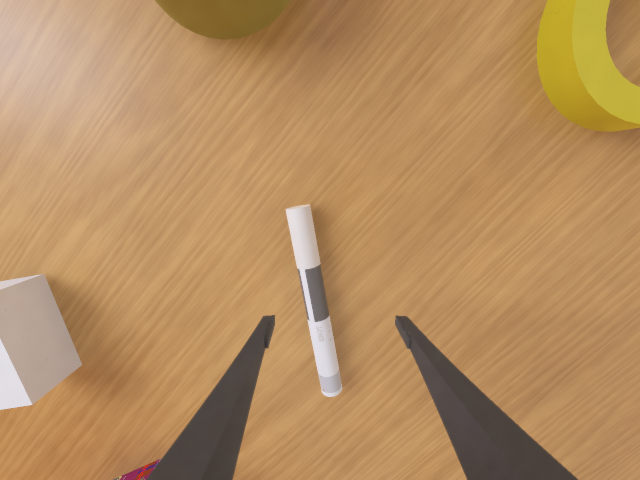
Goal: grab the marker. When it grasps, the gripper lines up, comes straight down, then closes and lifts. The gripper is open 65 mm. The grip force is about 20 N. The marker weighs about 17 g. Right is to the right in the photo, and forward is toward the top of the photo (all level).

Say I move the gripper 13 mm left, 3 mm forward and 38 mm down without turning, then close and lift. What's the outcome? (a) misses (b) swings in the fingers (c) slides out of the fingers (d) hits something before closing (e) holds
c
